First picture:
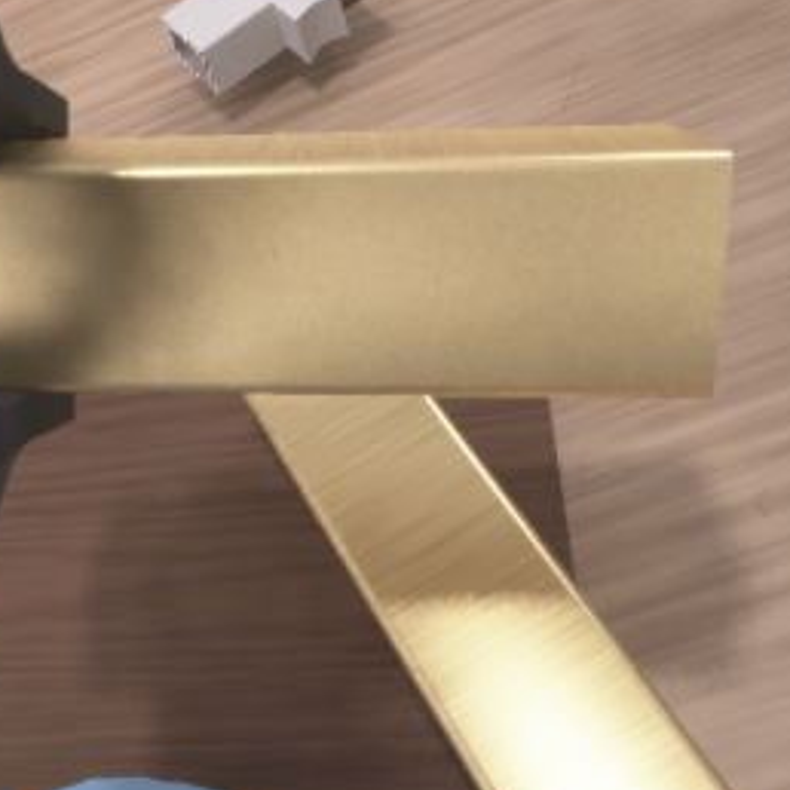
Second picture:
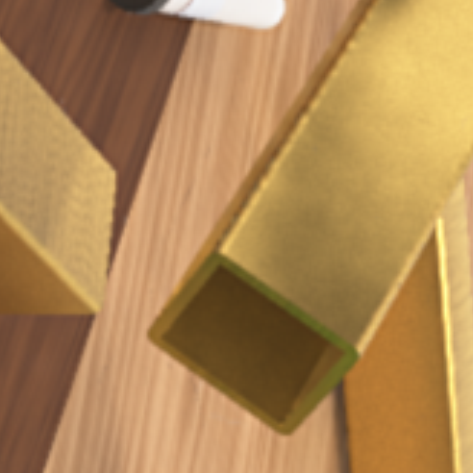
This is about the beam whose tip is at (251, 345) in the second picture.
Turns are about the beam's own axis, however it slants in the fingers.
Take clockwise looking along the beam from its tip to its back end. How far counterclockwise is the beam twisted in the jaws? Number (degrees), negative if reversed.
15.0

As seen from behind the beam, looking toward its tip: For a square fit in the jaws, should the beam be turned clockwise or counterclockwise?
counterclockwise

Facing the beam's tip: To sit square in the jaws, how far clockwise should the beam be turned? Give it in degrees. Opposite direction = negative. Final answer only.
15.0

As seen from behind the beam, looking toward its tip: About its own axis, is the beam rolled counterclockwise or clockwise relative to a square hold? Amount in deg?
clockwise, 15.0 degrees
